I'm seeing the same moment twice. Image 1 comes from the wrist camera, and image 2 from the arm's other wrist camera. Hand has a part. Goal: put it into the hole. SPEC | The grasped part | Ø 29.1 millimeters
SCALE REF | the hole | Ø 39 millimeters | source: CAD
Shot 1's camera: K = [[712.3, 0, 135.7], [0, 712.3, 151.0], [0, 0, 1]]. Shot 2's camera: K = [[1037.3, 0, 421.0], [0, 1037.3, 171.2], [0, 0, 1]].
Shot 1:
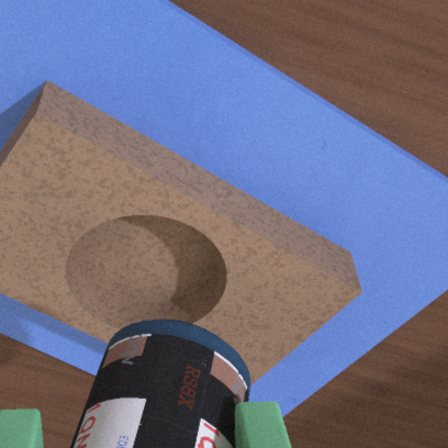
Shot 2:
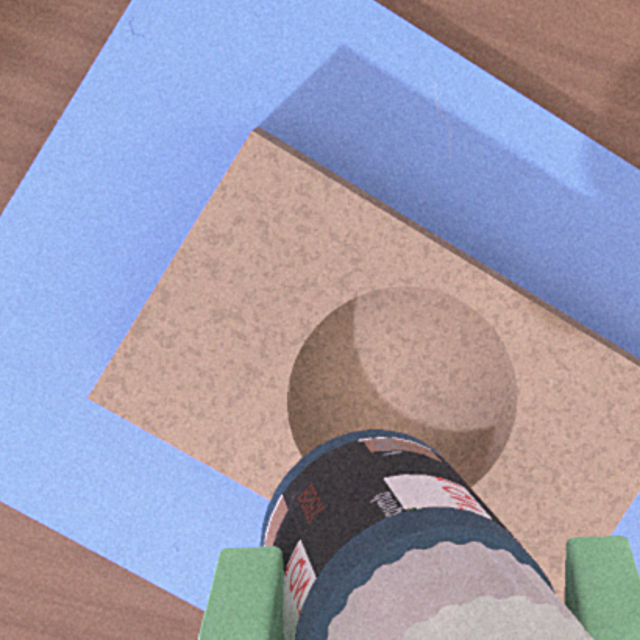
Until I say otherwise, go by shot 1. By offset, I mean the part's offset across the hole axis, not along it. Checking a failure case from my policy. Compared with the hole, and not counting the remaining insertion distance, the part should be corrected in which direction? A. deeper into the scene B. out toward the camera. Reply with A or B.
A

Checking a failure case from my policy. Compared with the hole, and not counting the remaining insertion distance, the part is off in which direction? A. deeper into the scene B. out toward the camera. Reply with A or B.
B

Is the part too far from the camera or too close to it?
Too close to the camera, by 8 mm.

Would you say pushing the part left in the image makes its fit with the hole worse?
No

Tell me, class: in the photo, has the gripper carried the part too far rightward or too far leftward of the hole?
It has carried it too far rightward.

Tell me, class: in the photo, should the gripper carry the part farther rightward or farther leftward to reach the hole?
It should carry it farther leftward.

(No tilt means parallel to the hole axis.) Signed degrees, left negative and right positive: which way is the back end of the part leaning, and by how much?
-11.5°
